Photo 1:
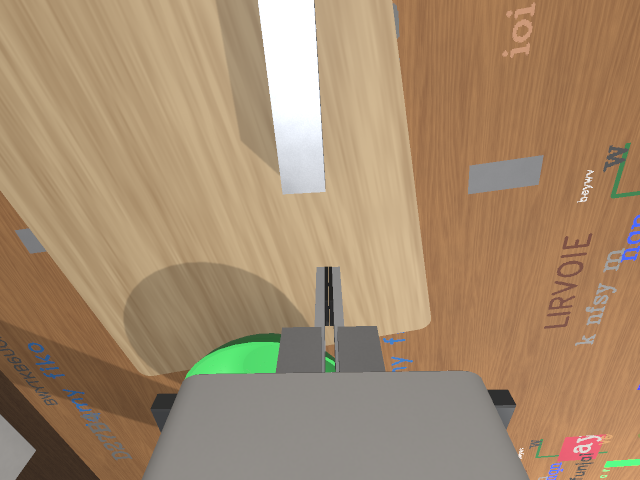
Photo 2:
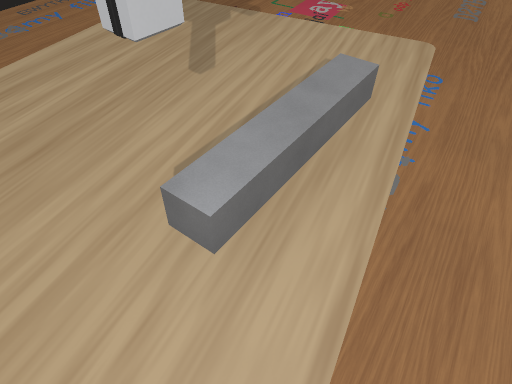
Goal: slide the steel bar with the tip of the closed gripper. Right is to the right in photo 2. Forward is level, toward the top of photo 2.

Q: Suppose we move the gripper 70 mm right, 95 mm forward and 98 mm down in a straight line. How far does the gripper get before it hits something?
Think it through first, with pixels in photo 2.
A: Path of the gripper's tip: (144, 28) to (329, 137)
Height above the table: 101 mm to 3 mm
After 120 mm, a finger hits the steel bar at (316, 120).
Answer: About 120 mm
